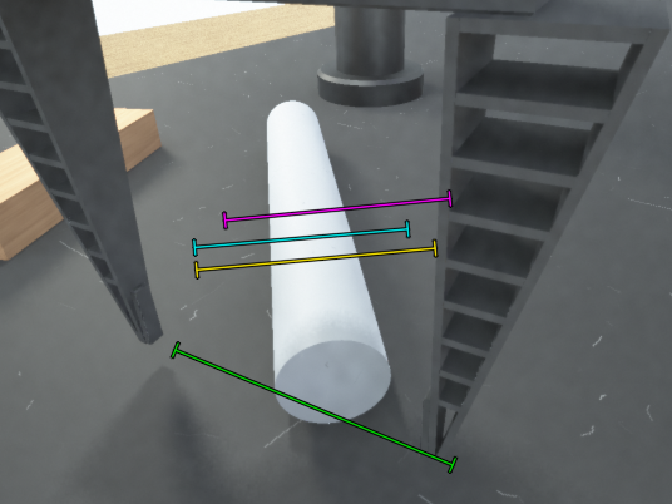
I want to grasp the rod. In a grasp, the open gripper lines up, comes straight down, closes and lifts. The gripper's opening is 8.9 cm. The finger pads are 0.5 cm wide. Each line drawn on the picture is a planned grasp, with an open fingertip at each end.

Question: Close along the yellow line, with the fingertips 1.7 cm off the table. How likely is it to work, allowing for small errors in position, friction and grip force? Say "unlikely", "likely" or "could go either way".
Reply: likely
